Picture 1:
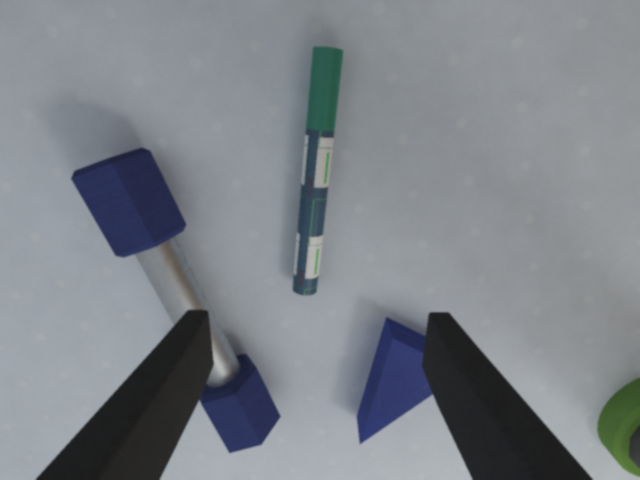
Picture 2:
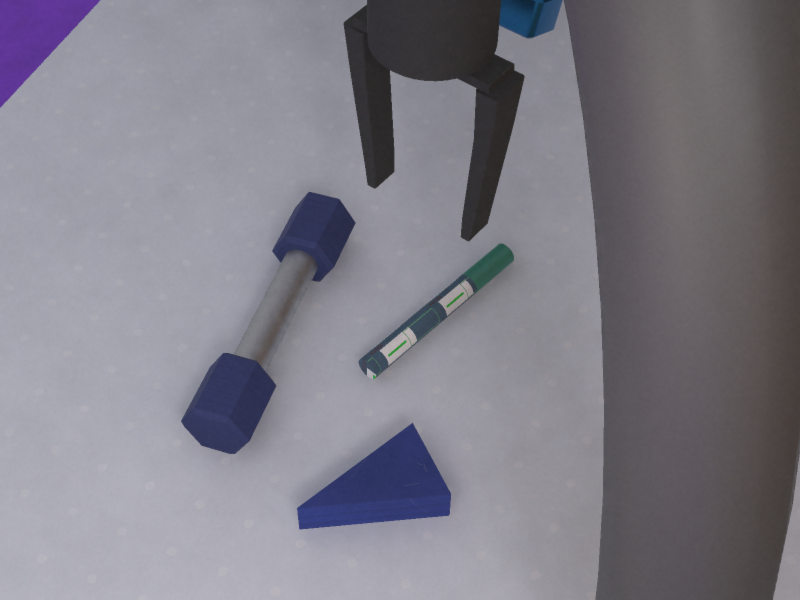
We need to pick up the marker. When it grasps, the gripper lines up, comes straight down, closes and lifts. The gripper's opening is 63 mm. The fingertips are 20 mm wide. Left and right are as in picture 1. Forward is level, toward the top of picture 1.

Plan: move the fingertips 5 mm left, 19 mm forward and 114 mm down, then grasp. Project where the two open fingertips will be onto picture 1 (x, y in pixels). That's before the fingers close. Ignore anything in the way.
(255, 189) and (366, 191)

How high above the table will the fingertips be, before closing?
16 mm

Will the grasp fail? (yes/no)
yes

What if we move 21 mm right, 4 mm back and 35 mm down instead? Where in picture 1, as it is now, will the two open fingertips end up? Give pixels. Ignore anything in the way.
(291, 293) and (454, 294)

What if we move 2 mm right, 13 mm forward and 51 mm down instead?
(246, 238) and (399, 239)

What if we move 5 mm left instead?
(193, 339) and (407, 341)

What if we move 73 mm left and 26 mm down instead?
(29, 296) and (203, 297)

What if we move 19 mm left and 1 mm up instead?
(145, 340) and (360, 342)

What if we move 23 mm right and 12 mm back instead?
(290, 373) and (495, 375)

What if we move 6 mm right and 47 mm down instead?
(256, 271) and (408, 272)
